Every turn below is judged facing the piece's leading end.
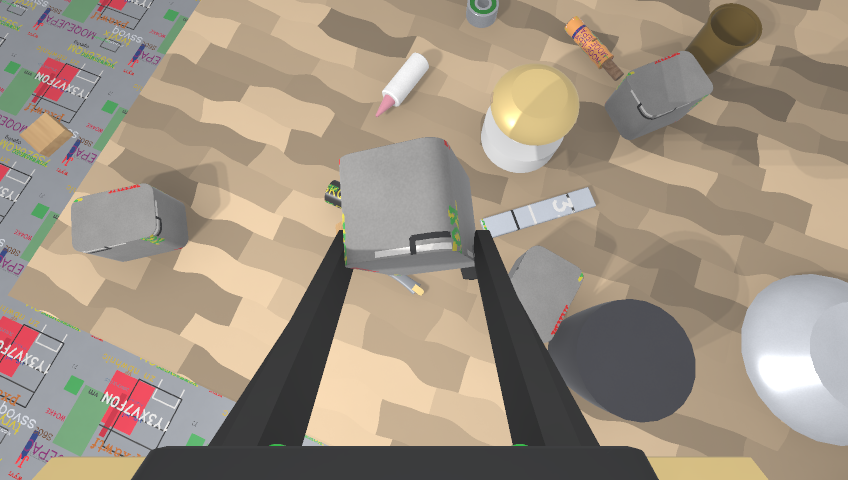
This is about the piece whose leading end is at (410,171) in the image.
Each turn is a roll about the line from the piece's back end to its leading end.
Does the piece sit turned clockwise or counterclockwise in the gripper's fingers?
clockwise
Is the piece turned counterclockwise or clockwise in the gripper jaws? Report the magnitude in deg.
clockwise, 16.7°
